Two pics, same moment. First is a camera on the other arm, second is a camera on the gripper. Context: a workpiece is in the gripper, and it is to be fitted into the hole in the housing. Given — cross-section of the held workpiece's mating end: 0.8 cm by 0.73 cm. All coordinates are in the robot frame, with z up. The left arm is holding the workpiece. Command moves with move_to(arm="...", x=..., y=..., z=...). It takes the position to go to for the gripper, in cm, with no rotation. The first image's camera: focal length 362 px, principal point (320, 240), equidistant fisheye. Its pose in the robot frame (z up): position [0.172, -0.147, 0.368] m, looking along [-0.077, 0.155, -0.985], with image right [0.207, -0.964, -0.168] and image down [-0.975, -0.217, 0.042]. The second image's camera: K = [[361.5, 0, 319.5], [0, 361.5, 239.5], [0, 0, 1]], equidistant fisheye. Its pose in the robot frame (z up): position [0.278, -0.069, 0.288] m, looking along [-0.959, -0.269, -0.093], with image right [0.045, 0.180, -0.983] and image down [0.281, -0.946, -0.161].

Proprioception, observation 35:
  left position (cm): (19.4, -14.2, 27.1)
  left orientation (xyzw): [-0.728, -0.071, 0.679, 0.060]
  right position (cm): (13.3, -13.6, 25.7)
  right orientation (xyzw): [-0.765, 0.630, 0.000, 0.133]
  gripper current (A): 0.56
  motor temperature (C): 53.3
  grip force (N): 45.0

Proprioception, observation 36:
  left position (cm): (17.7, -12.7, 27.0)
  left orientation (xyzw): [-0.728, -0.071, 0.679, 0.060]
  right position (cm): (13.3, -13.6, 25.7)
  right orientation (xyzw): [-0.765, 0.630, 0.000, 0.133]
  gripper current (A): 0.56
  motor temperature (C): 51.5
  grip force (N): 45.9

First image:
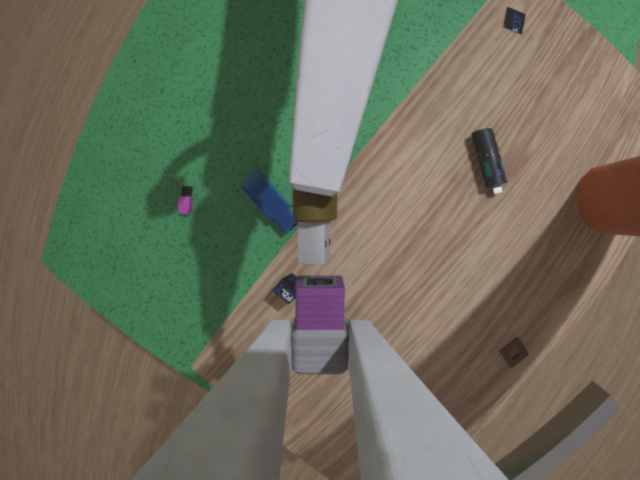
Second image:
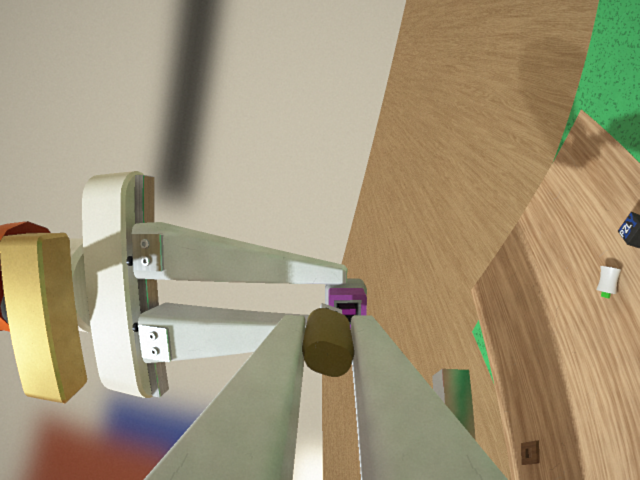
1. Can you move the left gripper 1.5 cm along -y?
move_to(arm="left", x=17.7, y=-14.2, z=27.0)
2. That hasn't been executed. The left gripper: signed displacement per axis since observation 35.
(-1.7, 1.5, -0.1)
